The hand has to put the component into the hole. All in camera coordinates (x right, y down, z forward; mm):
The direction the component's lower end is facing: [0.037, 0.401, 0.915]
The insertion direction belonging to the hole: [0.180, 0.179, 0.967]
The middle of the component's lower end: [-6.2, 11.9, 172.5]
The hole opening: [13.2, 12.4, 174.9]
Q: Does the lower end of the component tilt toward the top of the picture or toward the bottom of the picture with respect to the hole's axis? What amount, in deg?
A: 13° down
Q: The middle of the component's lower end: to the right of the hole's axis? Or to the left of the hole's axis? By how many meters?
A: 0.0187 m left
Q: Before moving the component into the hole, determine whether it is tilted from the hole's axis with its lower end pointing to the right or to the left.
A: left
